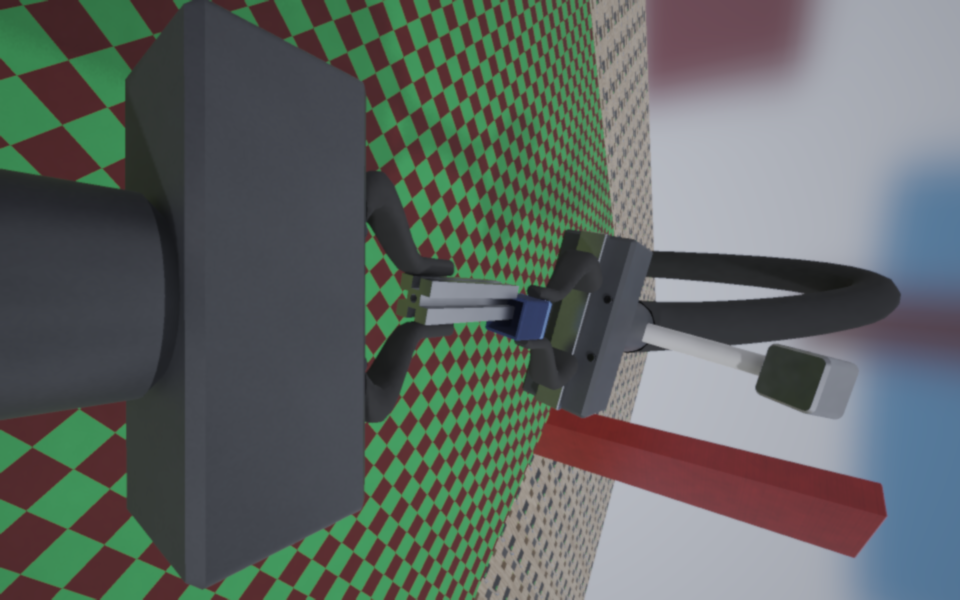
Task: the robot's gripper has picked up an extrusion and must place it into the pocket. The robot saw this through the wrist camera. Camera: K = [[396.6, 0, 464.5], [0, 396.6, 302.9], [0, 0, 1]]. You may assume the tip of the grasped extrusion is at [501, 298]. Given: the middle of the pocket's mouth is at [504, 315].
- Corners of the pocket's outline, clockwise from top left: [495, 293], [523, 302], [515, 337], [487, 326]
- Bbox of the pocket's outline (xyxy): [487, 293, 523, 337]
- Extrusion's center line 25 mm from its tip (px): [468, 298]
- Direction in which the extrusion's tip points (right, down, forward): [0.62, -0.01, 0.79]
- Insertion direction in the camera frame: [0.63, 0.04, 0.78]
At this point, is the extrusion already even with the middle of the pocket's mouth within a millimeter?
Yes
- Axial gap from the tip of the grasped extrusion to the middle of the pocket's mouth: 1 mm
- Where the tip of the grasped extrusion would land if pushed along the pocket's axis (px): [502, 298]
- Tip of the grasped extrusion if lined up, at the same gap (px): [504, 315]
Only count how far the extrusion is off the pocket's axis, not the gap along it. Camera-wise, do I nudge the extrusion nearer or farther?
nearer
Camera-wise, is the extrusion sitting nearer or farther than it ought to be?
farther
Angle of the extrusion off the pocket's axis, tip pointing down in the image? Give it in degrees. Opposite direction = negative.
-3
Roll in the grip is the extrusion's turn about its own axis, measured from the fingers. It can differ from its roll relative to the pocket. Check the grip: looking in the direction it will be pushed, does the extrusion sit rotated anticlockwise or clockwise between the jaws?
It sits rotated clockwise between the jaws.
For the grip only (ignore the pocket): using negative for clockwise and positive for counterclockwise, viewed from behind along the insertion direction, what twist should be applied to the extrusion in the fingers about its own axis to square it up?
13°
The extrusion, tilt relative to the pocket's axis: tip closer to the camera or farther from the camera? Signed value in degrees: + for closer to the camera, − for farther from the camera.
-1
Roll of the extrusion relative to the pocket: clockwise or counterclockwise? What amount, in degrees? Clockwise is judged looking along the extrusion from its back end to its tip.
1° counterclockwise
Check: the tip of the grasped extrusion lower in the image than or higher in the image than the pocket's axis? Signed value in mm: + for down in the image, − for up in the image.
-7
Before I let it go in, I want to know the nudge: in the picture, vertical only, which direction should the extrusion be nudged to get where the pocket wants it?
Down
